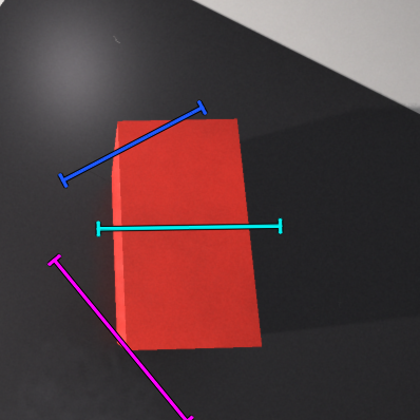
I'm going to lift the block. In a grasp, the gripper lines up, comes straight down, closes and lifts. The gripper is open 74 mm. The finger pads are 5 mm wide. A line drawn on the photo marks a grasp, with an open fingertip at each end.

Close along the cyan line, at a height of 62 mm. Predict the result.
It's held firmly, and lifts cleanly.
